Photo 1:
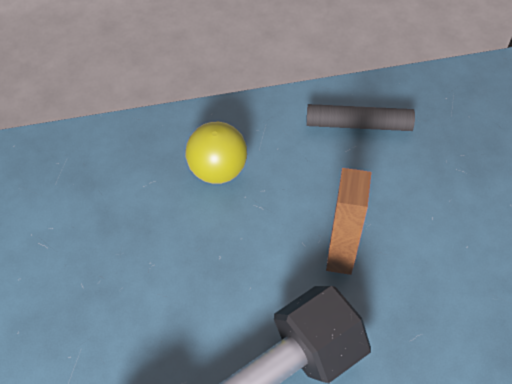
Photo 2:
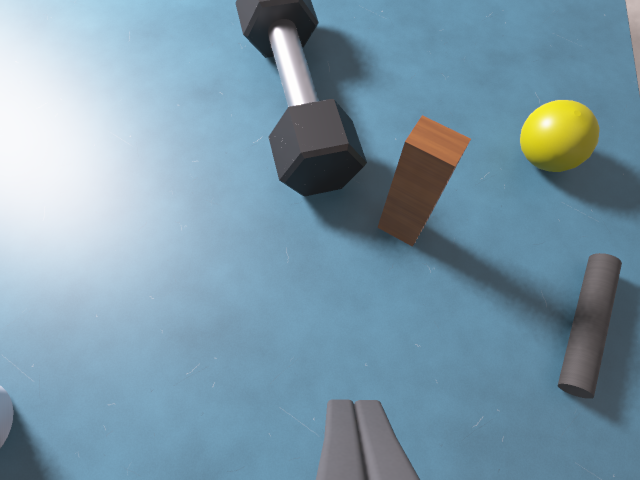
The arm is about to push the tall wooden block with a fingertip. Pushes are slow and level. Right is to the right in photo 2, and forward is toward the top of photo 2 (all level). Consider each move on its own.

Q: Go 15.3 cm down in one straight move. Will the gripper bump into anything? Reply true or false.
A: false

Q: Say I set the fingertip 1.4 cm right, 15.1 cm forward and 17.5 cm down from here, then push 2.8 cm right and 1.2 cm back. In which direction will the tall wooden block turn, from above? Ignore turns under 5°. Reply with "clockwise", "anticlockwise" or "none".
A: anticlockwise

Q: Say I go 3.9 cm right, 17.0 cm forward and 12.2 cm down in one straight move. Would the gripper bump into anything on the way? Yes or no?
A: Yes

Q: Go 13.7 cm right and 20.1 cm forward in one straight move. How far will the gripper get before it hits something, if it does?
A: All the way
